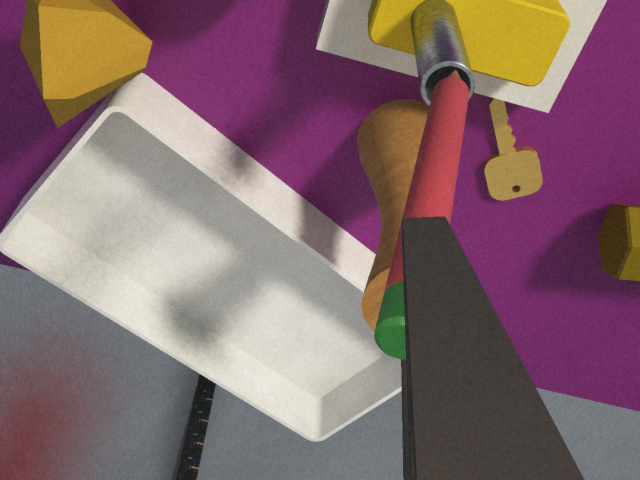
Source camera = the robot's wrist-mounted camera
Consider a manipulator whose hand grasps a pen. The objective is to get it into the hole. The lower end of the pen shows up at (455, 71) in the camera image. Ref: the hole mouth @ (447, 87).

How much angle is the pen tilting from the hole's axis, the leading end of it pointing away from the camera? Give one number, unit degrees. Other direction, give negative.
+5
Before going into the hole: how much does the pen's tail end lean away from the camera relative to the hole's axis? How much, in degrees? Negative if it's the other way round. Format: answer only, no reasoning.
-5
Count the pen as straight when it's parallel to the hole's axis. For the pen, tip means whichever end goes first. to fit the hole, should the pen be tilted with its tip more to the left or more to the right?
left
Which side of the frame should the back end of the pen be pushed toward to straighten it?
Right
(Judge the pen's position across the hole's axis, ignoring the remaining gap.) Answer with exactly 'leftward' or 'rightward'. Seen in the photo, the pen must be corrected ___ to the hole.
leftward
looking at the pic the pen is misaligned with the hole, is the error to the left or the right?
to the right
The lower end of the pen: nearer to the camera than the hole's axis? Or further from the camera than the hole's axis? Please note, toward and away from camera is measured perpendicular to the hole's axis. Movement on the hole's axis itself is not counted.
Nearer
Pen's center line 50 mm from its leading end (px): (439, 154)
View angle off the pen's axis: 23°
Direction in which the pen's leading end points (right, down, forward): [0.22, -0.57, 0.79]
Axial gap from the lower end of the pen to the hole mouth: 3 mm
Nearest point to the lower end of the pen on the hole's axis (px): (448, 91)
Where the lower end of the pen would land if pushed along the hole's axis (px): (454, 67)
